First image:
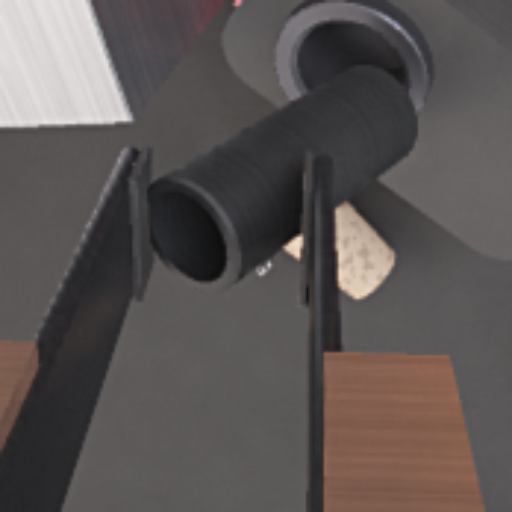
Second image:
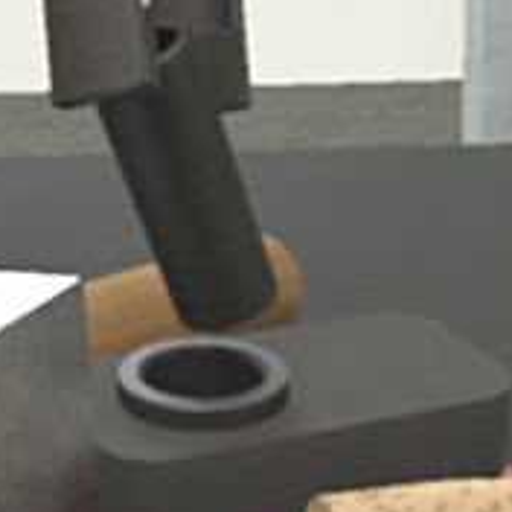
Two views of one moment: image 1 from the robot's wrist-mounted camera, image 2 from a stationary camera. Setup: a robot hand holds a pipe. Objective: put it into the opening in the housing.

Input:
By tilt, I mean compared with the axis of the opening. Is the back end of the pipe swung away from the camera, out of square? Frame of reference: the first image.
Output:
No
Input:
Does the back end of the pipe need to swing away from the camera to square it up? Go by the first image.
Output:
Yes
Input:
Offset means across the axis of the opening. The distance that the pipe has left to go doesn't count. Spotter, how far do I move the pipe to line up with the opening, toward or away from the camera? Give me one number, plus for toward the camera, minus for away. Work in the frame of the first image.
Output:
-3.0 mm
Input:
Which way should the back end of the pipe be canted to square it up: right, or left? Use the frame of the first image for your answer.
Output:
It should be canted right.
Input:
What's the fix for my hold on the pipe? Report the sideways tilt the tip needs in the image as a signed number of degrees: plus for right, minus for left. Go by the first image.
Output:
-20°
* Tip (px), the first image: [372, 116]
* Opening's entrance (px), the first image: [349, 74]
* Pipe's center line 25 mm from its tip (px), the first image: [298, 165]
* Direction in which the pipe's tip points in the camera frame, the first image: [0.58, -0.44, 0.68]
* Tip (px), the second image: [227, 300]
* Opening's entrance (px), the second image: [203, 370]
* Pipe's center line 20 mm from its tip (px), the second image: [196, 214]
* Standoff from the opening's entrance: 11.9 mm
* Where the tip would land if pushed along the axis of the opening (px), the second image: [227, 356]
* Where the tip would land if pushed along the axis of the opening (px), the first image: [388, 82]
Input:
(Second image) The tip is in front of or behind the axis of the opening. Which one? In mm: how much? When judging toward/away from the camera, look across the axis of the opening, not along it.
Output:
7.3 mm behind
